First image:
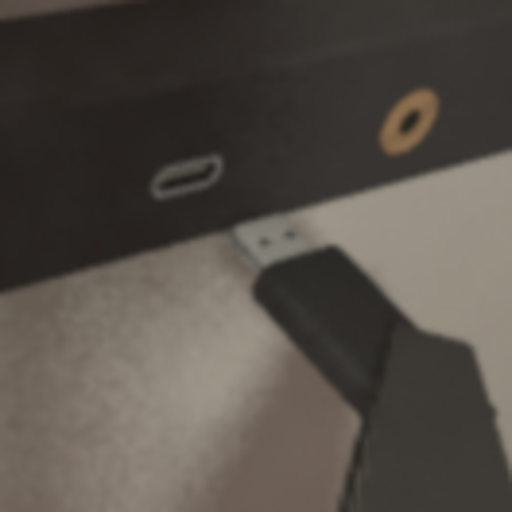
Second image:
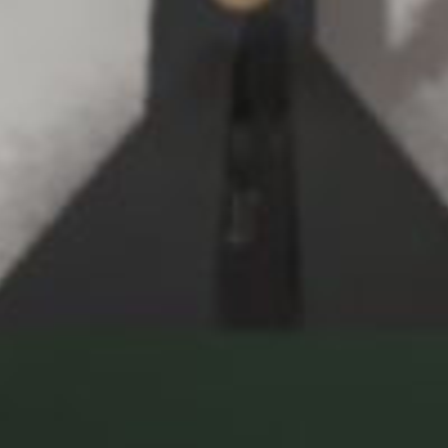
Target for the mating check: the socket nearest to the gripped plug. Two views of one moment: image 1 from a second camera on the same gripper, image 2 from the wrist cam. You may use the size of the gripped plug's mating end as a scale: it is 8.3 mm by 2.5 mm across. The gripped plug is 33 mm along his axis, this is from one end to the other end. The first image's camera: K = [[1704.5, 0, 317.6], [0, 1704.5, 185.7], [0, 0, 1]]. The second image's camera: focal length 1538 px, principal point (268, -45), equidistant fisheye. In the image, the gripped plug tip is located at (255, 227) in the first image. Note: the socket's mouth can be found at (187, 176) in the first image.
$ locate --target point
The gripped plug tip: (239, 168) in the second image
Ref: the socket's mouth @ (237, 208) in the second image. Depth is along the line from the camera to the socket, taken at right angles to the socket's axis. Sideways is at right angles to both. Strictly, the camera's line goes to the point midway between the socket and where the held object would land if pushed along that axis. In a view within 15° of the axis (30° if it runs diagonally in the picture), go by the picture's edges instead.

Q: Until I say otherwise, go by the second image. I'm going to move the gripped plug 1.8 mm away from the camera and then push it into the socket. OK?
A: No. That move goes the wrong way. Tilt the gripped plug's rear end 6° left, pivoting on its tip. Move the gripped plug 1.8 mm toward the camera. Then guide it straight in.
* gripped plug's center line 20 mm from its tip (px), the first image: (371, 351)
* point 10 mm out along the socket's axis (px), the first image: (243, 227)
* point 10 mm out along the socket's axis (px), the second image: (236, 181)
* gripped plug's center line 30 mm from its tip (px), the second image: (263, 70)
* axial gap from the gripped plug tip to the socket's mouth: 10.1 mm
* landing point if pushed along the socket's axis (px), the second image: (239, 196)
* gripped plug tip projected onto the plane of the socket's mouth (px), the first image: (198, 176)
